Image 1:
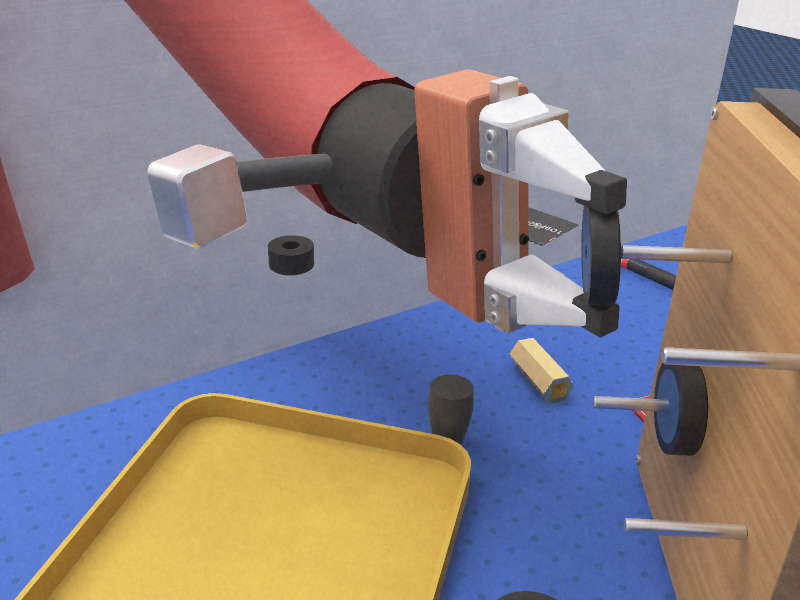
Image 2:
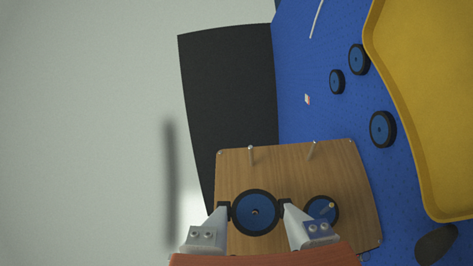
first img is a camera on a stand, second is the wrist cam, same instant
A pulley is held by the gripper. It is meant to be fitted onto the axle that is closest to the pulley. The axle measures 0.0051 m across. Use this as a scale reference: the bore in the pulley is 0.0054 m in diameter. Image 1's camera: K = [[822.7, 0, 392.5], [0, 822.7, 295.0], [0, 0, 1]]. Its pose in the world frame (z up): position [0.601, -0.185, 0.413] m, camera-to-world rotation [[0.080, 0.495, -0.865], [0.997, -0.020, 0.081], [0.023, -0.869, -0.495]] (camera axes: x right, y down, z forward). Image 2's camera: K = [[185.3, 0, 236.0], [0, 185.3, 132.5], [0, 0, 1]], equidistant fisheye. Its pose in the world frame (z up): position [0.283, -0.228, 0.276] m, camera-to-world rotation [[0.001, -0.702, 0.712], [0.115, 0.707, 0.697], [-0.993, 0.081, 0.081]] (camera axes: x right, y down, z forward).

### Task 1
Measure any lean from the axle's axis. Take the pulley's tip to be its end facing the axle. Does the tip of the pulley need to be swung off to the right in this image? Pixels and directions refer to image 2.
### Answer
Yes.
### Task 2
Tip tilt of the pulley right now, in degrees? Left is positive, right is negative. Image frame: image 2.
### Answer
+5.8°
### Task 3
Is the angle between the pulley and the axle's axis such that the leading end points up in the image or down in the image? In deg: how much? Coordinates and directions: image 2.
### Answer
3.3° up
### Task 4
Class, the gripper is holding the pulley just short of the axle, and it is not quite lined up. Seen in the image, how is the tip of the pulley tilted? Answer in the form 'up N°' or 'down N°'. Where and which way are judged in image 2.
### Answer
up 3.3°
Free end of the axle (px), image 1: [620, 251]
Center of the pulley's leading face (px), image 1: [613, 251]
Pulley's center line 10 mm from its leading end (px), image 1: [586, 252]
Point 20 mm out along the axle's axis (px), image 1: [565, 249]
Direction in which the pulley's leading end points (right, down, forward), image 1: [0.99, -0.01, -0.14]
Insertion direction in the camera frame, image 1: [1.00, 0.05, -0.04]
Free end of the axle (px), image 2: [254, 214]
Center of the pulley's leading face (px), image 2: [254, 214]
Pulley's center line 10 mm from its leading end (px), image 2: [255, 212]
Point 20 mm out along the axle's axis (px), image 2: [254, 209]
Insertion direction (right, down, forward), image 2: [0.11, 0.60, 0.79]
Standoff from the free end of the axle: 2.3 mm
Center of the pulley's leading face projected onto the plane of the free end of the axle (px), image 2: [254, 214]
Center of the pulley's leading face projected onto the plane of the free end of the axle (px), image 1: [620, 252]
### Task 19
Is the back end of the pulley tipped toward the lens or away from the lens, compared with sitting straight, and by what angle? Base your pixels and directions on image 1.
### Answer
Away from the lens, 5.6°
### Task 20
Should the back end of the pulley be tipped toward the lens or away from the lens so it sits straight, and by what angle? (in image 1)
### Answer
Toward the lens, 5.6°
